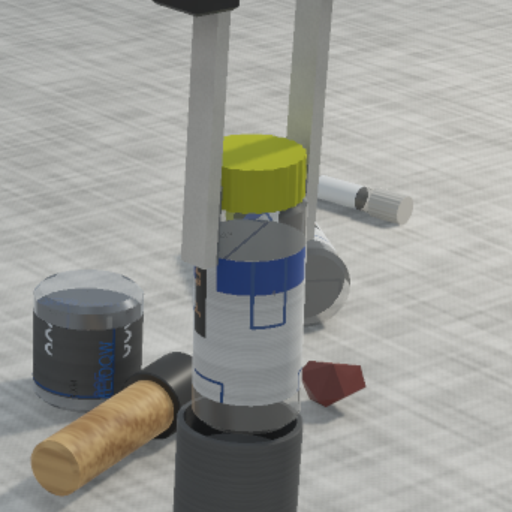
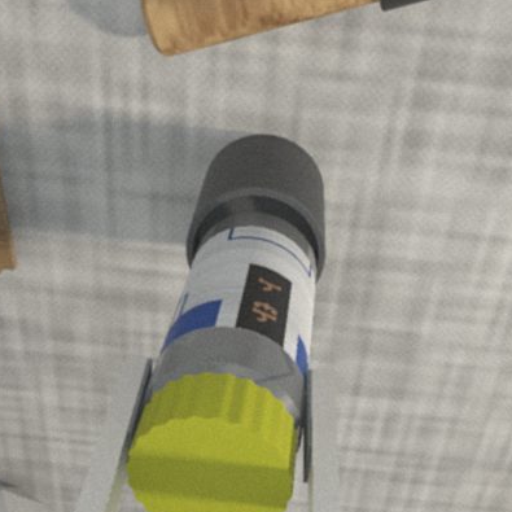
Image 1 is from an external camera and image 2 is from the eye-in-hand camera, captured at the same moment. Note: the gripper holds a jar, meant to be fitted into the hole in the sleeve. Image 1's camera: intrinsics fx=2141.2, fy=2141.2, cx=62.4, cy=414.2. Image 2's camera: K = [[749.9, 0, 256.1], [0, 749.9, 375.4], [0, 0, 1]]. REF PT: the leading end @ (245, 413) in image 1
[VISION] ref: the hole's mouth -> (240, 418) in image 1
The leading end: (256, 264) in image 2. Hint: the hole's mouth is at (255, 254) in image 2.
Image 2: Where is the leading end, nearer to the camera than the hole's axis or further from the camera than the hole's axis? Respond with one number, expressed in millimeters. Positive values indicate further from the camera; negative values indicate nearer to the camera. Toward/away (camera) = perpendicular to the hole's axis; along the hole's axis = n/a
+1.7
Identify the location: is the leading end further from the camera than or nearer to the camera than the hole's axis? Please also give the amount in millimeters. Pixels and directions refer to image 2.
1.7 mm further
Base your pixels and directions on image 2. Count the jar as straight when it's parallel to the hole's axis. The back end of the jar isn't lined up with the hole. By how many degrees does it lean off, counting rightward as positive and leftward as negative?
-2.4°
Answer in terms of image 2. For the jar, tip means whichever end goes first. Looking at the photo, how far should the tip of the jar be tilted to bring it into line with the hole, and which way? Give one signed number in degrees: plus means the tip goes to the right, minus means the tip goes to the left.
-2.4°
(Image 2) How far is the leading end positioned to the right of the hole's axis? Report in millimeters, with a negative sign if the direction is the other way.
+0.6
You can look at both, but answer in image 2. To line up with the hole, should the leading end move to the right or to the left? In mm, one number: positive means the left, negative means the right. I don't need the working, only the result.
+0.6
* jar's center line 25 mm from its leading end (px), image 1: (247, 332)
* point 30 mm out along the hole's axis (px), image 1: (245, 320)
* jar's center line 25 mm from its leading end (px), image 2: (245, 317)
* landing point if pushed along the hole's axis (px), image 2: (257, 261)
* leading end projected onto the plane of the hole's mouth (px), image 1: (245, 419)
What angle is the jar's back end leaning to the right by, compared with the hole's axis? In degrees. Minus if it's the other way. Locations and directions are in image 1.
-1.8
